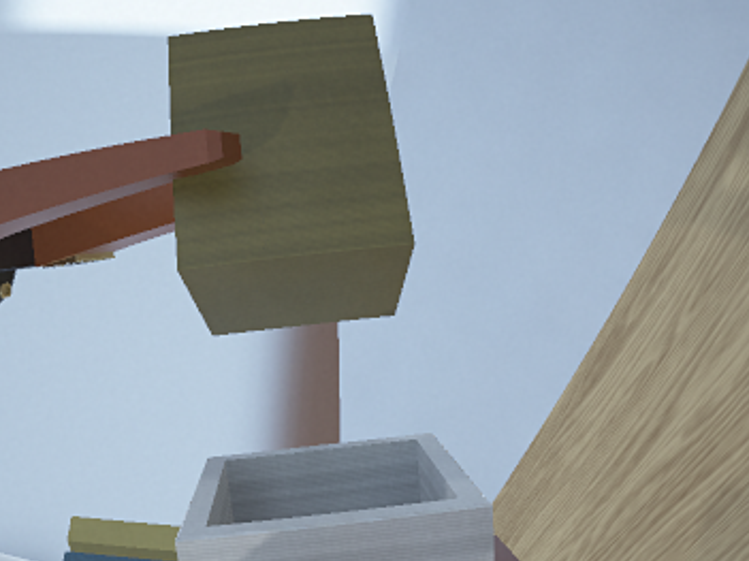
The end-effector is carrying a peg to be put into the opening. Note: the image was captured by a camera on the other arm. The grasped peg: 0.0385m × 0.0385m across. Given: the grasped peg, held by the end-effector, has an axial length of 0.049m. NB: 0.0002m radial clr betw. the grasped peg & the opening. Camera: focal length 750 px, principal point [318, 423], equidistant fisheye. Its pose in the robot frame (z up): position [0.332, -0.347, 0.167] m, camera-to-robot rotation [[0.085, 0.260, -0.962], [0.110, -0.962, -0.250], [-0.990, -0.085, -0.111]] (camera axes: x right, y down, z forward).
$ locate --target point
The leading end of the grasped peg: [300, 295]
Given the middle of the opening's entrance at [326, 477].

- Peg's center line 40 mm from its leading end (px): [280, 113]
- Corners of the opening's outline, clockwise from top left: [225, 460], [416, 439], [458, 498], [205, 526]
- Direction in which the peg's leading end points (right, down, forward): [0.11, 0.98, -0.16]
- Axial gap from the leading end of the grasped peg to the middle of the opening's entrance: 31 mm
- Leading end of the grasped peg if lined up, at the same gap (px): [307, 298]
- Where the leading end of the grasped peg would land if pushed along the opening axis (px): [317, 459]

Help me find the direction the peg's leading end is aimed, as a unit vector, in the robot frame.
[0.42, -0.89, -0.18]

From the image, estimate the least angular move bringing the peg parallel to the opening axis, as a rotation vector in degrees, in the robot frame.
[1, 5, -21]

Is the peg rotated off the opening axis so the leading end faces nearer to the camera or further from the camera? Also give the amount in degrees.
Nearer, 22°

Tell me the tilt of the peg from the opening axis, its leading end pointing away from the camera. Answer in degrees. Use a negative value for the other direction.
-22

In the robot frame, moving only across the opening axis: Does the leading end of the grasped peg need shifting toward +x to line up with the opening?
Yes

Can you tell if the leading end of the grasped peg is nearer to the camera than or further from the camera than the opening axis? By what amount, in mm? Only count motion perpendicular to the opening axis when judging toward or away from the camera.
Further, 12 mm

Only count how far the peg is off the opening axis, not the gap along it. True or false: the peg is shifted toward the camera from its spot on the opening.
False

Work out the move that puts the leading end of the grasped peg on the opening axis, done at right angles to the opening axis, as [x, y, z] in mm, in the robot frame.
[12.2, 0.7, -0.3]

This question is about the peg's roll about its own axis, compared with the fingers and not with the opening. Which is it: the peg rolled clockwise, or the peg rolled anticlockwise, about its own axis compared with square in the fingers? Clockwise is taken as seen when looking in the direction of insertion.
Anticlockwise
